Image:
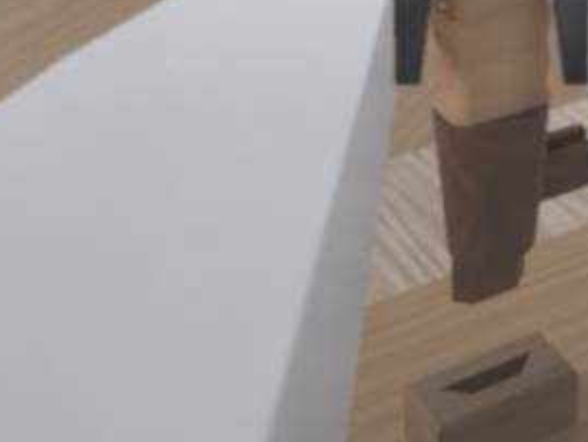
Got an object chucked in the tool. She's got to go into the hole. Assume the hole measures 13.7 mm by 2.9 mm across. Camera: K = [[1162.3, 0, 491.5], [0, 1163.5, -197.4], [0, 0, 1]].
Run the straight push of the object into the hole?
Yes. It's lined up and straight, so slide it straight in.
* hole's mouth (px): (491, 376)
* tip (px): (492, 292)
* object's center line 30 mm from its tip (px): (491, 67)
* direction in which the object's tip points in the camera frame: [0.00, 0.97, 0.23]
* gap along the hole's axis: 11.9 mm
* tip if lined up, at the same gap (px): (491, 293)
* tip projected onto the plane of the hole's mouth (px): (492, 376)
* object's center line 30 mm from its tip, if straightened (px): (492, 67)
